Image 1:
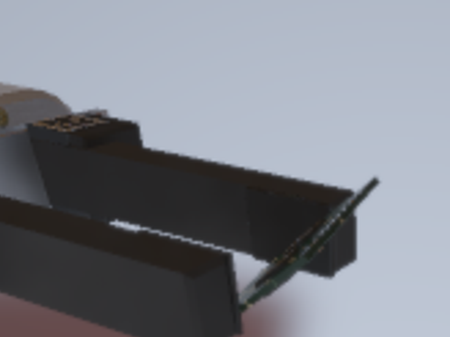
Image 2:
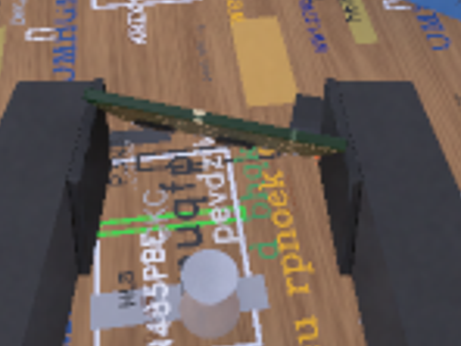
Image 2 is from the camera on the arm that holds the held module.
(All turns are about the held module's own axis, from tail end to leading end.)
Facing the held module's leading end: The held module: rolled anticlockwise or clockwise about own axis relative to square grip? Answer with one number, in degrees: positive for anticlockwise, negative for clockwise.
11

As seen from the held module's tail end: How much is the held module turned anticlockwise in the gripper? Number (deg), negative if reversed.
-11

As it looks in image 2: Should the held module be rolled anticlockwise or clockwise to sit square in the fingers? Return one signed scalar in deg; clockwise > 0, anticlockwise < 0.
-11
